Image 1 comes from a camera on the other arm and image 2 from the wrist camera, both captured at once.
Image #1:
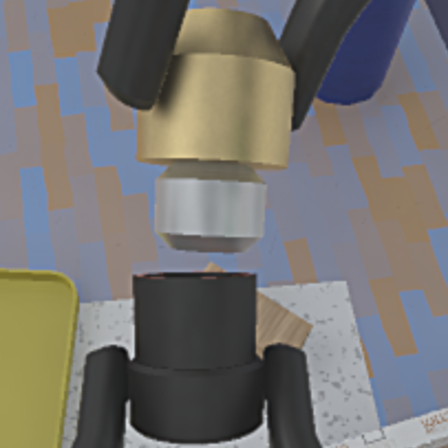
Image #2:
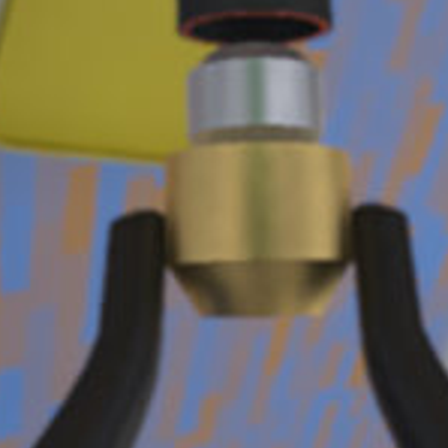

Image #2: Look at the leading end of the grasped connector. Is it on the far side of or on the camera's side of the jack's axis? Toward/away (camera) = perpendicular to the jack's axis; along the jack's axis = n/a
Camera's side
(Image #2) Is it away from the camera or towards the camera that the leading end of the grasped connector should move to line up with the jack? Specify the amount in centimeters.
0.34 cm away
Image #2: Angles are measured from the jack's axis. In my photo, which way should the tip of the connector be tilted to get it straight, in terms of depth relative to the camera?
Toward the camera
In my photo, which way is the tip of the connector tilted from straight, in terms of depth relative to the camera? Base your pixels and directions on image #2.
Away from the camera
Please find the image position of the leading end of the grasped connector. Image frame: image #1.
(208, 249)
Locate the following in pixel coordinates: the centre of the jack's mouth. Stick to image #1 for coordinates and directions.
(194, 274)
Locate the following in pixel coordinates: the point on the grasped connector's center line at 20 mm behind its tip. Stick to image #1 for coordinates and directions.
(213, 126)
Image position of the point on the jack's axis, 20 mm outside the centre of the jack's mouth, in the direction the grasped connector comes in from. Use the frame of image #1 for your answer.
(192, 157)
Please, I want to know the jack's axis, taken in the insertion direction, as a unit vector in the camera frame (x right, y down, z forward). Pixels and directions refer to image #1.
[0.01, 0.98, 0.20]
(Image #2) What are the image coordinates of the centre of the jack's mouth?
(254, 30)
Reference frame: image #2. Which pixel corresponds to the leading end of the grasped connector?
(254, 57)
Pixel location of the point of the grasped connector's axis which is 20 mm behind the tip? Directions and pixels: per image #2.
(258, 203)
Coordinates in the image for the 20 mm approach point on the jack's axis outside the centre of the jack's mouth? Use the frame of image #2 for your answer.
(258, 173)
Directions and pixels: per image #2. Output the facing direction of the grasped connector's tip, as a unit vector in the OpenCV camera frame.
[-0.03, -1.00, 0.07]
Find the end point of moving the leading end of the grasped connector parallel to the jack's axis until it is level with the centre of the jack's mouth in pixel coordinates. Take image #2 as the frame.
(253, 24)
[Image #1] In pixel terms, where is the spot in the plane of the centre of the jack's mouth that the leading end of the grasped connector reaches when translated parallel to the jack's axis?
(208, 275)
